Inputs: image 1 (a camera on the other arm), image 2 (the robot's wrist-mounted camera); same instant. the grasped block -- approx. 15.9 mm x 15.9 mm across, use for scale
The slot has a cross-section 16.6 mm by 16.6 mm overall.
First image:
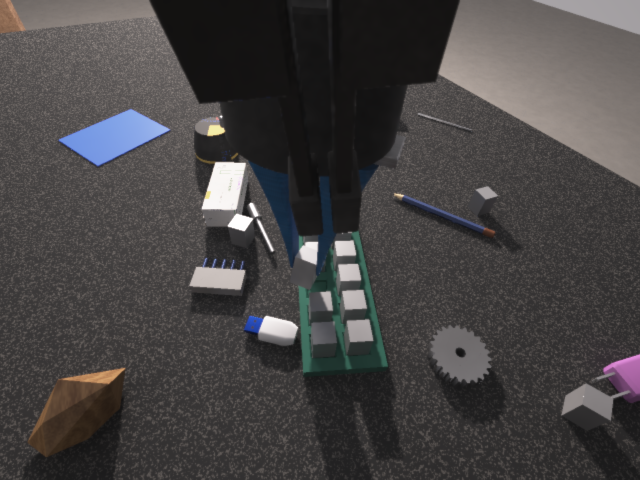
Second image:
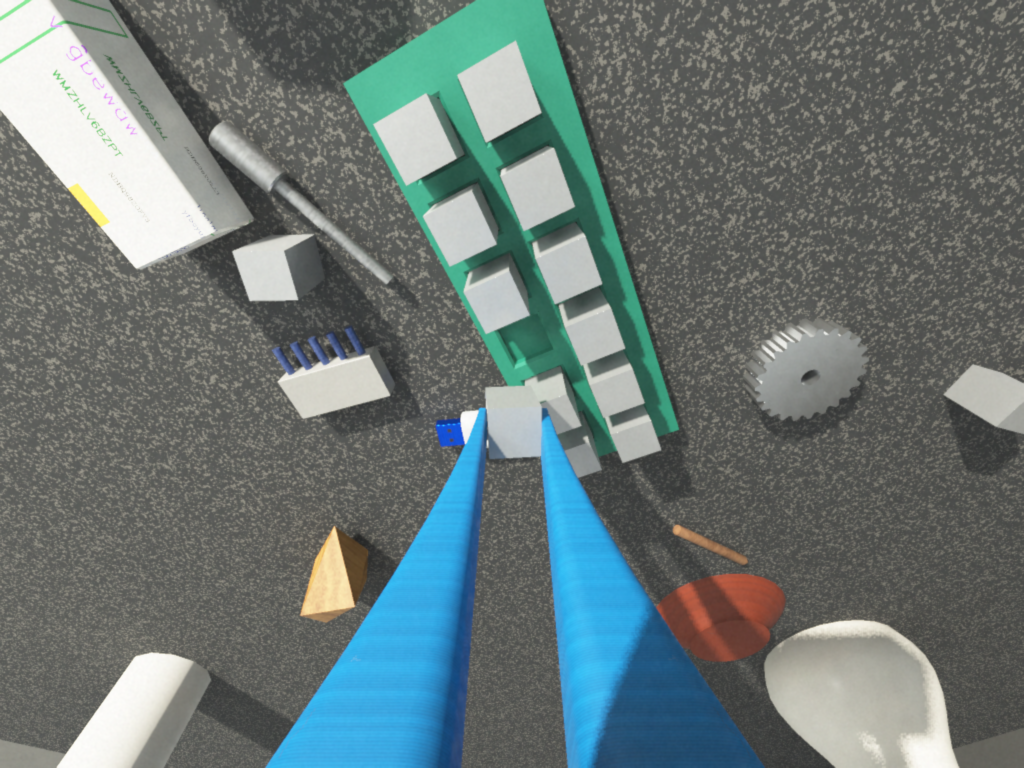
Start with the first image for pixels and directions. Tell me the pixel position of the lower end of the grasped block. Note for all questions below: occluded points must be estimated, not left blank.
[303, 279]
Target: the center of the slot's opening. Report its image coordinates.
[317, 287]
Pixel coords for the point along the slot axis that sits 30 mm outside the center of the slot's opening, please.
[318, 265]
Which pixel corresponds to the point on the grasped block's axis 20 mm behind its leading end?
[308, 258]
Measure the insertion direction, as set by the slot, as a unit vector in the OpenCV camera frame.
[-0.05, 0.67, 0.74]
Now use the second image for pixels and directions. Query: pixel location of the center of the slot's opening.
[526, 341]
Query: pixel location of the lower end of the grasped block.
[508, 408]
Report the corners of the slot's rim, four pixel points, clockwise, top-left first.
[497, 331], [537, 314], [553, 350], [515, 366]
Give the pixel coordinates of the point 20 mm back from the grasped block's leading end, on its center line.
[514, 428]
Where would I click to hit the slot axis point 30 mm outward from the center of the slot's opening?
[529, 380]
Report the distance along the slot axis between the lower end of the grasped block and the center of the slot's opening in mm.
25.9 mm
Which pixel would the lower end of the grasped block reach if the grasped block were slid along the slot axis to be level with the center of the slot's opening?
[508, 371]
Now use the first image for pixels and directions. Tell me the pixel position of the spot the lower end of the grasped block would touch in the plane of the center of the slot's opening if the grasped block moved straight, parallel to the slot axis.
[303, 298]
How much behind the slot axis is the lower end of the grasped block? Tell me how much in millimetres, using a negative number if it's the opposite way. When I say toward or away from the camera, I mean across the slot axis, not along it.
-10.8
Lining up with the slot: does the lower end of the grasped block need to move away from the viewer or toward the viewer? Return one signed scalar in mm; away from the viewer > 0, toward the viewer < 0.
10.8
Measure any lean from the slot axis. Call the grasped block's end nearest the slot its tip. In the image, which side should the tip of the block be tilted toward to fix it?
Right
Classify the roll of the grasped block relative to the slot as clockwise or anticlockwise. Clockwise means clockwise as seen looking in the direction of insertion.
clockwise
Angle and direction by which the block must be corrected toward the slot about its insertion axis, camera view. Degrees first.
24° counterclockwise
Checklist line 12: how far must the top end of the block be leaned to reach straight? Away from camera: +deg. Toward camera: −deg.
-14°
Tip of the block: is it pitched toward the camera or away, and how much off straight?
Toward, 14°
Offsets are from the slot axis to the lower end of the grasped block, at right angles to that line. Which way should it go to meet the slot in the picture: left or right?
Right
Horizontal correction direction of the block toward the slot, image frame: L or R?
R
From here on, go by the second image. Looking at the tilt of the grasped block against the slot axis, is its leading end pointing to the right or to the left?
left
